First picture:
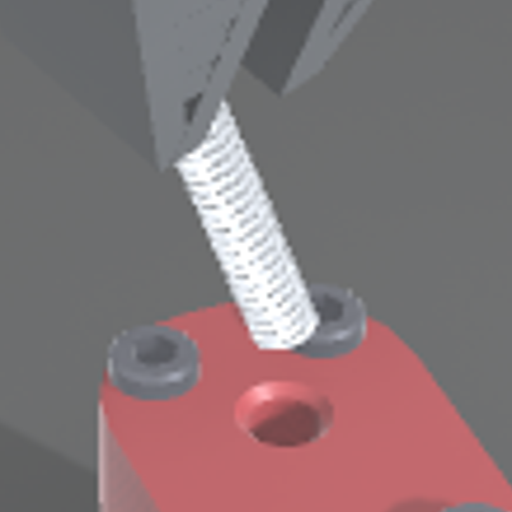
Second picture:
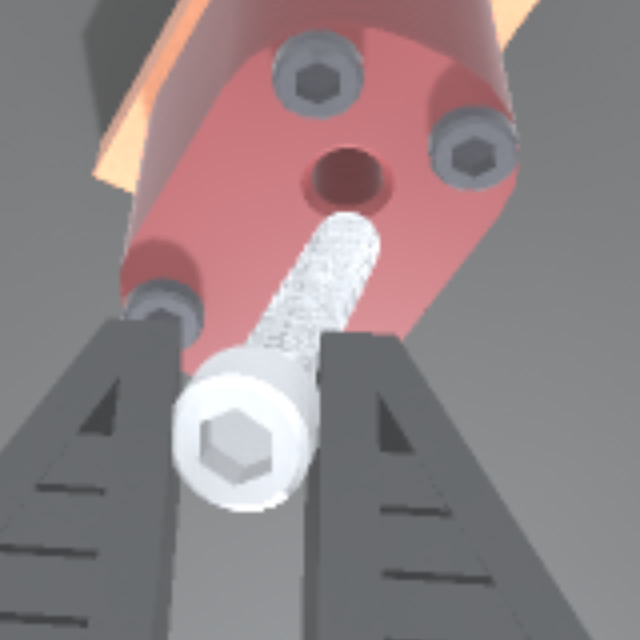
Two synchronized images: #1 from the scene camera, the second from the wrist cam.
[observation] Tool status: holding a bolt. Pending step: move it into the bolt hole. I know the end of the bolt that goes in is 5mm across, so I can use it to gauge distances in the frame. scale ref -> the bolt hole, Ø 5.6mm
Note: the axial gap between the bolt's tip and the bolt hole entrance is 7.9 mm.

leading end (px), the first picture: [286, 330]
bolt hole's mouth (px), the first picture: [284, 413]
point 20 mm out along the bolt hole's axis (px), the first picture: [294, 196]
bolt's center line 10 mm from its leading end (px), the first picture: [239, 221]
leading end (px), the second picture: [347, 242]
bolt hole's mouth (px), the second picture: [347, 183]
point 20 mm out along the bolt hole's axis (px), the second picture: [351, 349]
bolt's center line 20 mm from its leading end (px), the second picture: [295, 337]
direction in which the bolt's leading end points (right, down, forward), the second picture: [0.27, -0.26, 0.93]
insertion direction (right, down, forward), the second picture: [0.08, -0.57, 0.82]
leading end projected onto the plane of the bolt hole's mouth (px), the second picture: [346, 182]
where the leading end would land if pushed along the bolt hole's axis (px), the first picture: [282, 413]
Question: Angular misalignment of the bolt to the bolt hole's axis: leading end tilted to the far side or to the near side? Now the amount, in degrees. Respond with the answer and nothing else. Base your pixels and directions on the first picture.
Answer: 2.6° to the near side
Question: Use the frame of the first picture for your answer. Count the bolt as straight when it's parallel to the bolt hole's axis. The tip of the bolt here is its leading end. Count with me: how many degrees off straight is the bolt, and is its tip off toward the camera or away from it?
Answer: 2.6 degrees, toward the camera.
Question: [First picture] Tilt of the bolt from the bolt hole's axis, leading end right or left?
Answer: right
